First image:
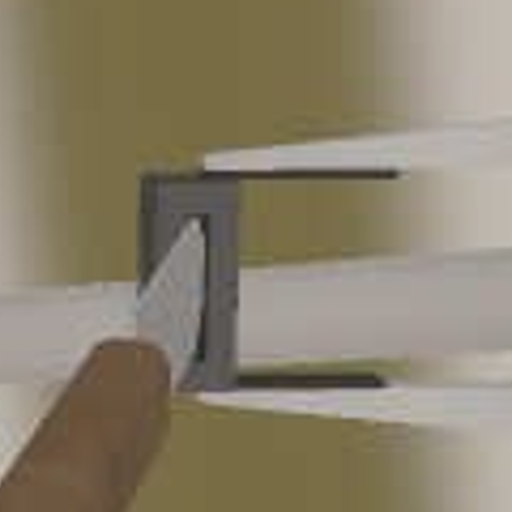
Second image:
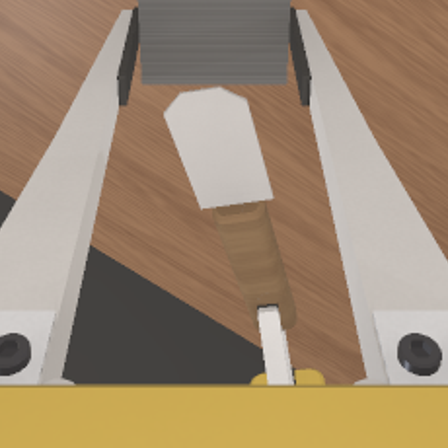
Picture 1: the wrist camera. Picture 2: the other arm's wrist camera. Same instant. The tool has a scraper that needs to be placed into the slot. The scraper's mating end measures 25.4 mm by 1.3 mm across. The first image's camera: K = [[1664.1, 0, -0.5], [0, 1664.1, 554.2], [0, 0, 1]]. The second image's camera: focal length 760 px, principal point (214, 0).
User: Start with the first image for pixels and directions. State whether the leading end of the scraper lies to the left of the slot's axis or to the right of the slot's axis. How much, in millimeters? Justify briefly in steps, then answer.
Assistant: Leading end at (201, 271), slot at (196, 290)
Gap along the axis ≈ 6.9 mm
Pushed straight in, it lands at (197, 267)
Its miss has a component of 0.1 px to the right
Scale that way ≈ 5.18 px/mm
Offset = 0.1 / 5.18 = 0.0 mm
Answer: 0.0 mm

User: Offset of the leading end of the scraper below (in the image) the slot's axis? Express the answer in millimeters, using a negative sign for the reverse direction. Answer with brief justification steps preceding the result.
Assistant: Leading end at (201, 271), slot at (196, 290)
Gap along the axis ≈ 6.9 mm
Pushed straight in, it lands at (197, 267)
Its miss has a component of 22.4 px toward the top of the picture
Scale that way ≈ 5.22 px/mm
Offset = 22.4 / 5.22 = 4.3 mm
Answer: -4.3

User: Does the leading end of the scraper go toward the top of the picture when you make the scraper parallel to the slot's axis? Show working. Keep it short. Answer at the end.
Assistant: Leading end at (201, 271)
50 mm back along its center line: (144, 366)
If it were straight, that would be at (239, 307)
The difference has a component of 62.3 px toward the bottom of the picture
At about 6.18 px/mm, that's 62.3 / 6.18 = 10.1 mm
Its rear end leans asin(10.1 / 50) = 12° that way, so its leading end points toward the top of the picture
Answer: No
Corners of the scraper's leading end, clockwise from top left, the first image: (201, 241), (204, 241), (202, 301), (199, 301)
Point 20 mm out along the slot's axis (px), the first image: (209, 303)
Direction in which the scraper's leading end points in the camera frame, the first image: [0.29, -0.45, 0.84]
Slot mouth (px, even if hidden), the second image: (214, 69)
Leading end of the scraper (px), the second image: (199, 90)
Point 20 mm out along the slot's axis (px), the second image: (214, 127)
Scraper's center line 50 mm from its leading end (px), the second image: (231, 186)
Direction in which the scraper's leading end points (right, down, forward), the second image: [-0.20, -0.72, -0.66]
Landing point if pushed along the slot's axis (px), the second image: (199, 69)

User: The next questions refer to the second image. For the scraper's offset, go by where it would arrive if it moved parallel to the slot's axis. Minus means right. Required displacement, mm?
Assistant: -4.3 mm

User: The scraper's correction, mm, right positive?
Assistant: 4.3 mm
